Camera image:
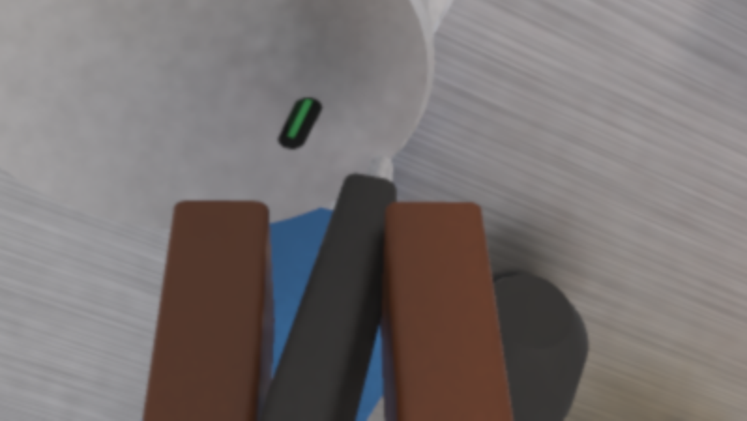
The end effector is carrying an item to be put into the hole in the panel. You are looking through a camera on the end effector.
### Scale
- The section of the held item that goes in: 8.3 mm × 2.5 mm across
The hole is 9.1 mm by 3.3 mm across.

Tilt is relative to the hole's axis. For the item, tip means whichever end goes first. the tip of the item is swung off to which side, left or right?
right
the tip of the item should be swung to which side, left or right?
left
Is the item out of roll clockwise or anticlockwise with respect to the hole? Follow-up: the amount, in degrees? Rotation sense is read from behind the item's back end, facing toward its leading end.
anticlockwise, 20 degrees
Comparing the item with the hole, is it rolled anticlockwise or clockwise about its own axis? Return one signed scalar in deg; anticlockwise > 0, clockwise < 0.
20
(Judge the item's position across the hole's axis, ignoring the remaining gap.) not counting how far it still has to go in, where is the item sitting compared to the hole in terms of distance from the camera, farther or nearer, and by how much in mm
farther, 3.3 mm
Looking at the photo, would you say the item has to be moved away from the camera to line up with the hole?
No
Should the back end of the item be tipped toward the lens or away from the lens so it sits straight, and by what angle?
Away from the lens, 16°
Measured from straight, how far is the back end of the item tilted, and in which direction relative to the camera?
16°, toward the camera
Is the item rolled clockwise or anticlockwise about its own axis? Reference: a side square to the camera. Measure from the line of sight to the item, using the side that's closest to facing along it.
anticlockwise
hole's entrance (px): (299, 123)
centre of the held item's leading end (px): (380, 186)
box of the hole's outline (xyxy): [277, 97, 322, 149]
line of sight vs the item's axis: 37 degrees
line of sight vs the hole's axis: 48 degrees
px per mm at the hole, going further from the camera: 6.0
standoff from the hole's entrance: 6.2 mm
